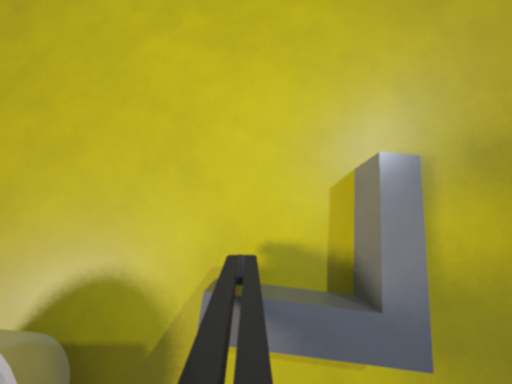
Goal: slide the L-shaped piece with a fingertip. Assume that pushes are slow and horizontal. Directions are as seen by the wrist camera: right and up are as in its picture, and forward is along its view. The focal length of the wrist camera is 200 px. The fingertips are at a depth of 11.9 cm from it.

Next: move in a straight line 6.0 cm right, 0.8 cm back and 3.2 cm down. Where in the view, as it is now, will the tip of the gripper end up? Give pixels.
[348, 319]

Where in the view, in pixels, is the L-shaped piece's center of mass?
[341, 277]

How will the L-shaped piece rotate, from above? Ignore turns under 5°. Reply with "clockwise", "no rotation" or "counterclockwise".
counterclockwise

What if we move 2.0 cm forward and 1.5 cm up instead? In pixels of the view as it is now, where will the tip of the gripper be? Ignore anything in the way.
[244, 227]

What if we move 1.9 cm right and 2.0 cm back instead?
[278, 271]

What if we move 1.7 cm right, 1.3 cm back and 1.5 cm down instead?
[272, 293]
